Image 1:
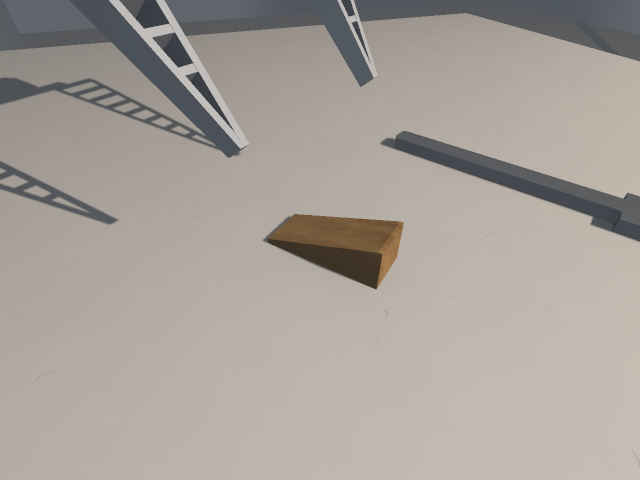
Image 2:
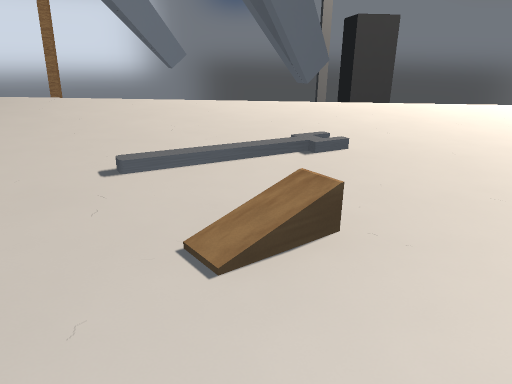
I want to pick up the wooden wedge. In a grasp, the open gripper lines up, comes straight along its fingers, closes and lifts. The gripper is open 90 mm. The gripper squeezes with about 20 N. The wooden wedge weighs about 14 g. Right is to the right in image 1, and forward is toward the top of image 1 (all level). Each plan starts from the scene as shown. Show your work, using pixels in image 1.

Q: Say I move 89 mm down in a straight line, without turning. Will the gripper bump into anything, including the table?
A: Path of the gripper's tip: (315, 110) to (315, 256)
Height above the table: 71 mm to -18 mm
After 69 mm, a finger hits the table at (256, 278).
Answer: Yes

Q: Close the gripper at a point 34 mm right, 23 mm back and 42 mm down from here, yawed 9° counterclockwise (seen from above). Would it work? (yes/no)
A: Open fingertips: (349, 282) and (413, 174)
Their height above the table: 29 mm
Way in: clear.
Between the pads: nothing. They close 5 mm short of it.
Answer: no
